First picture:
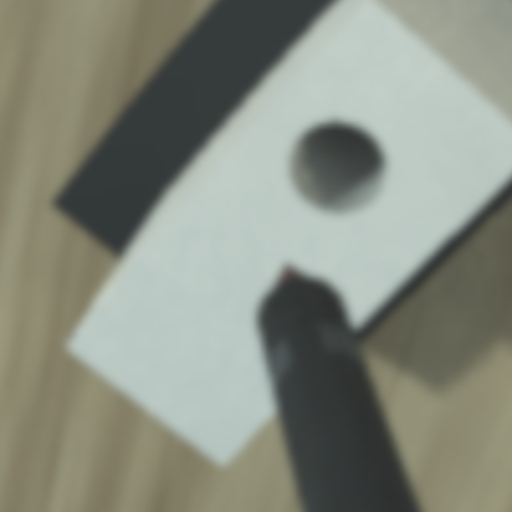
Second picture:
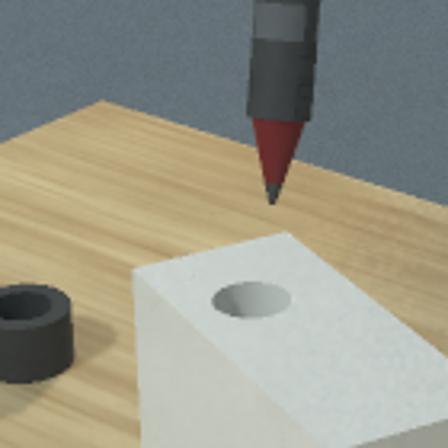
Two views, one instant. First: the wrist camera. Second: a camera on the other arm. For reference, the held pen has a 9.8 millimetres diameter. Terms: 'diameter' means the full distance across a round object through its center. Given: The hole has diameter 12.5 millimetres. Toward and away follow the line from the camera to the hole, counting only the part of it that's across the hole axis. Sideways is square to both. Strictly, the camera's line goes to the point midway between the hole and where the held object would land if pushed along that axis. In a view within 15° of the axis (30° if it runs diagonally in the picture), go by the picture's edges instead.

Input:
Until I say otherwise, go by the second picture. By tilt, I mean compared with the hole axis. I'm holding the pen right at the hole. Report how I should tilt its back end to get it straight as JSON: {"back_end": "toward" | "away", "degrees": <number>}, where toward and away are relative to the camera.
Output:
{"back_end": "toward", "degrees": 17}
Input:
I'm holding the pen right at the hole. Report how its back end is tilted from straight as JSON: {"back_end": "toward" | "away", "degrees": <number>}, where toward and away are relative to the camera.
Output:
{"back_end": "away", "degrees": 17}
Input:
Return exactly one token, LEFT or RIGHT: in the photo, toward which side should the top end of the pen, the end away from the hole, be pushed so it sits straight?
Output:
LEFT
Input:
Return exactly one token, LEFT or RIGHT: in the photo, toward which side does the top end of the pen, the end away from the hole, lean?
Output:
RIGHT
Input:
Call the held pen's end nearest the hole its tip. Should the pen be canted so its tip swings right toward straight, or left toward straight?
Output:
Right
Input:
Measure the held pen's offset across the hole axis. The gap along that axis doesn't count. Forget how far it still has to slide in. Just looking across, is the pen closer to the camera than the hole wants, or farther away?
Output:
closer
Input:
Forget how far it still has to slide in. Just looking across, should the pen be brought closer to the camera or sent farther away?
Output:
farther away
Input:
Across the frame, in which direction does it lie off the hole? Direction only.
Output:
right
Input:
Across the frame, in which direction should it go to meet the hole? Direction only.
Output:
left
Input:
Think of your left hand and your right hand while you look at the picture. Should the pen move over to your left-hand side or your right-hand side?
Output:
It should move over to the left-hand side.
